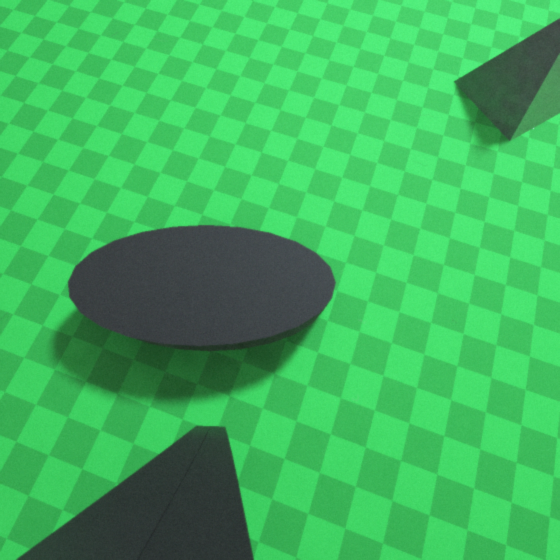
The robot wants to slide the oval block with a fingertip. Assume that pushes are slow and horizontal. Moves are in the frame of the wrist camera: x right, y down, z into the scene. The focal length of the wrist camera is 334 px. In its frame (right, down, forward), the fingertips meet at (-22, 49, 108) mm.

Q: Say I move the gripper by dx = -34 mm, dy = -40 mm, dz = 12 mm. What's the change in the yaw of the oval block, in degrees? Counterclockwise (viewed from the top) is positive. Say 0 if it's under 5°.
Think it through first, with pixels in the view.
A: The push goes from (211, 431) to (123, 305).
In the view, it goes mostly up.
The center of mass is at (208, 289).
The push's line passes left of the center of mass.
Pushing up, left of the center of mass, turns it clockwise.
Answer: -17
